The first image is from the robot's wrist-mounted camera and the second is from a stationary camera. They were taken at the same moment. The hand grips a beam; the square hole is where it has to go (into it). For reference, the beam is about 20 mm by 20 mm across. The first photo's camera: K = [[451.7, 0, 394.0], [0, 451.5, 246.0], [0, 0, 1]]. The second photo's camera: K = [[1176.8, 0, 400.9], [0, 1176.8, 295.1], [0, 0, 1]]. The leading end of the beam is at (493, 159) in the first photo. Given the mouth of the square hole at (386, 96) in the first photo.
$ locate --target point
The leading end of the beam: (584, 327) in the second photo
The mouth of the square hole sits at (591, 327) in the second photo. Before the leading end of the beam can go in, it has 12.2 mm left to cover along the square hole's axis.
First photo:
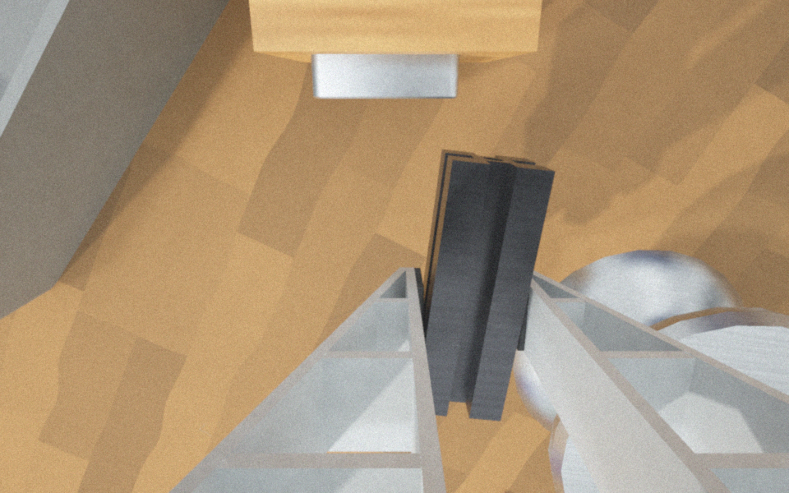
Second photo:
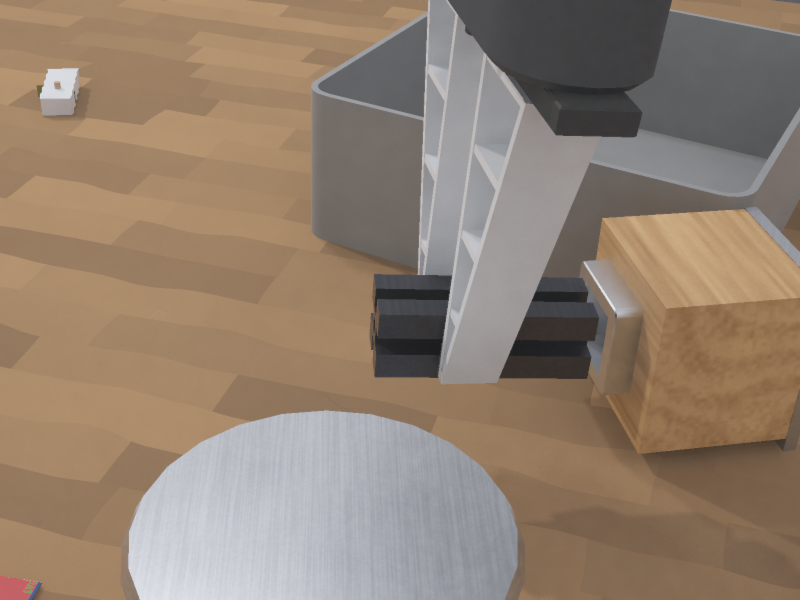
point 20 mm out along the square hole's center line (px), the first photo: (387, 179)
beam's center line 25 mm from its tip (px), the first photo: (474, 268)
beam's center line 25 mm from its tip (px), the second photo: (495, 326)
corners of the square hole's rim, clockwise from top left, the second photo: (584, 280), (608, 317), (598, 375), (576, 336)
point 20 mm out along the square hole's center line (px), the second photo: (527, 332)
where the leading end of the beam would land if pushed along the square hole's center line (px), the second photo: (626, 324)
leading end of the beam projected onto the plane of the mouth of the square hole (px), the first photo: (497, 98)
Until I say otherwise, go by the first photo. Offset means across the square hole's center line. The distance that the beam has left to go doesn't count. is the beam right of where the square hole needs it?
yes
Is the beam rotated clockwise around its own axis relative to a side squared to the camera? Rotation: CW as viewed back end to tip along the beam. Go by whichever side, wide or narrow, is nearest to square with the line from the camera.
yes
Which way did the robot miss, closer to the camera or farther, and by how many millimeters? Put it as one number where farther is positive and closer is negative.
-14 mm
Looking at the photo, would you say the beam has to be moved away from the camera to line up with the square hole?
Yes
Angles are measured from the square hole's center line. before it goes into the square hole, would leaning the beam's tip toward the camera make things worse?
no
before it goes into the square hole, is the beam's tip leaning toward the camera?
no
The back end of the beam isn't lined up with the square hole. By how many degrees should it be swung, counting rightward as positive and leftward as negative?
+6°
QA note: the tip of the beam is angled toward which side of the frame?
Right
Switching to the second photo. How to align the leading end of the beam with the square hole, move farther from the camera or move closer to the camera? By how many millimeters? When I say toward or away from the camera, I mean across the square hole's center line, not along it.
28 mm farther
